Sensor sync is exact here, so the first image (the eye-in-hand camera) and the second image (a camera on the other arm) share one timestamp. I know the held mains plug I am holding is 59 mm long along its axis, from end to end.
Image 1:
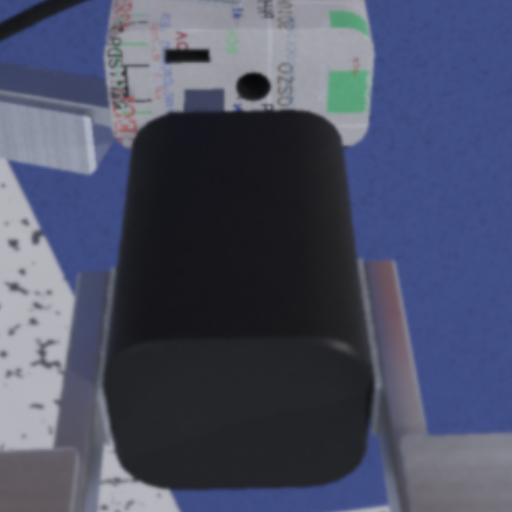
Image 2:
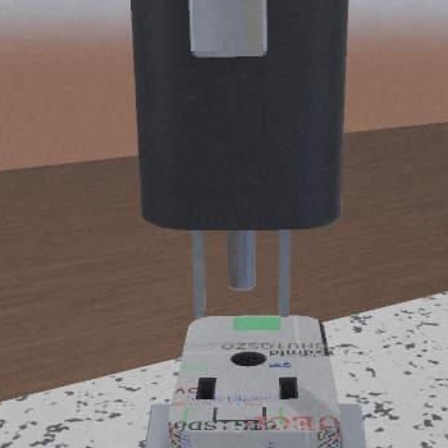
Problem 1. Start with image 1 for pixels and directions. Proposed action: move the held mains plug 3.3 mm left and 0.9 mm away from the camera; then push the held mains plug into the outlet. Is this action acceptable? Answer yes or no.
Yes. It's already straight, so go ahead.
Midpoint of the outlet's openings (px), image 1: (218, 87)
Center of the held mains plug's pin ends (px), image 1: (238, 122)
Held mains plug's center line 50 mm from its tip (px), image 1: (239, 362)
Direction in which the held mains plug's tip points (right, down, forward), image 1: [-0.01, -0.64, 0.76]
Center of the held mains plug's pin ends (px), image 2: (241, 299)
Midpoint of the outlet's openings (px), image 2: (247, 373)
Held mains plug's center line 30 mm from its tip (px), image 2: (240, 106)
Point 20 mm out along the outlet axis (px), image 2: (246, 254)
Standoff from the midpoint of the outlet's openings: 11.6 mm
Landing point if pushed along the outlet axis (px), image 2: (242, 365)
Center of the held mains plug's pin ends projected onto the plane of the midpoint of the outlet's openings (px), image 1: (238, 82)
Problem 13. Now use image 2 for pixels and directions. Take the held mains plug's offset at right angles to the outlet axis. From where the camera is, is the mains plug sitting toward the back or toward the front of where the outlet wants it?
back
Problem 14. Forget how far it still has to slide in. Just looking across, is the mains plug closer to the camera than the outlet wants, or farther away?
farther away
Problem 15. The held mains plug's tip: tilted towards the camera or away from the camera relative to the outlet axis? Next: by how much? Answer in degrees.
Away, 1°
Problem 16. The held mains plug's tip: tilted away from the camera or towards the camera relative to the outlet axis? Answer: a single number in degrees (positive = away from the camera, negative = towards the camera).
+1
